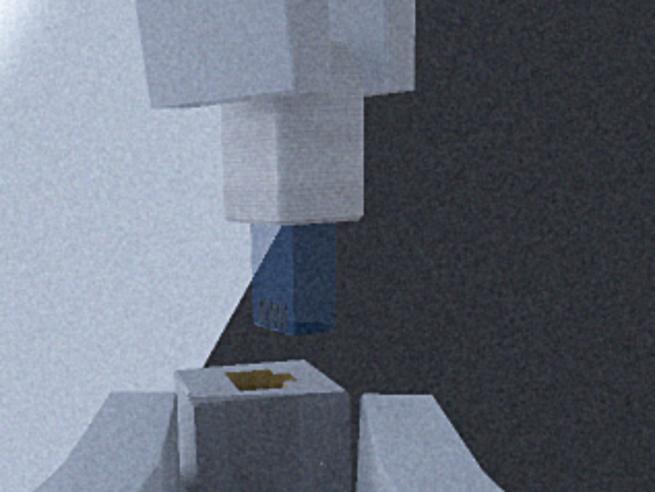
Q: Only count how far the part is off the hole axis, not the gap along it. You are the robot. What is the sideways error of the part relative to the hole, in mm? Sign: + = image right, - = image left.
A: +6 mm

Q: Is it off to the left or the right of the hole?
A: right
